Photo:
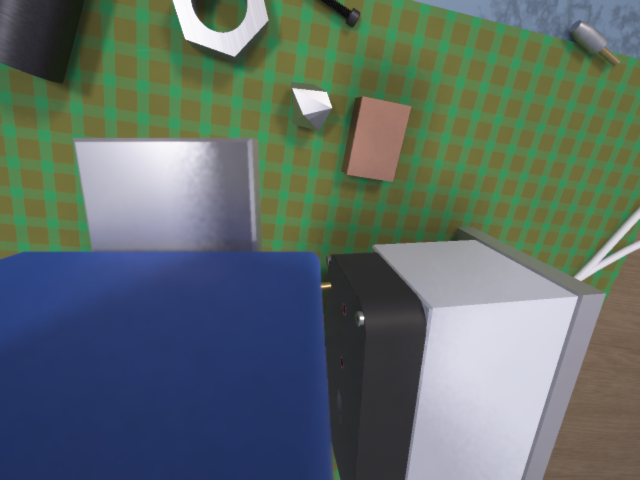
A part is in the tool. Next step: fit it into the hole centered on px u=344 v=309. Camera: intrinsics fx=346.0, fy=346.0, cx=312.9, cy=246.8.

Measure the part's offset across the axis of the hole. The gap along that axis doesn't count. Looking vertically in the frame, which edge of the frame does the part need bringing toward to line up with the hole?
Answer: The bottom edge
